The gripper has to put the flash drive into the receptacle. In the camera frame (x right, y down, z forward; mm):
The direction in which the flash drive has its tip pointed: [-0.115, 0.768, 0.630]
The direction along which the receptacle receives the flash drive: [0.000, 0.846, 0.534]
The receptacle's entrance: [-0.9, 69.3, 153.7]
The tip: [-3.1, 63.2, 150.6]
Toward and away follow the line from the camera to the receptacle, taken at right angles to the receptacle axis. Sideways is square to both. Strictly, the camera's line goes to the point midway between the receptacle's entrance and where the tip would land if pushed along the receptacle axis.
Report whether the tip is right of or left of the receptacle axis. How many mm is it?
Left, 2.2 mm

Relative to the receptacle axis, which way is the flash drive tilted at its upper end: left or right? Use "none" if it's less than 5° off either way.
Right

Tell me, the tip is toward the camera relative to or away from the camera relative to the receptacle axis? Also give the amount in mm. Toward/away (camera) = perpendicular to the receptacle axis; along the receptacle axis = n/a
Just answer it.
Away, 0.8 mm

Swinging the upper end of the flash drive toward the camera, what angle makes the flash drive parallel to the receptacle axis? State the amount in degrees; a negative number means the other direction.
-7.2
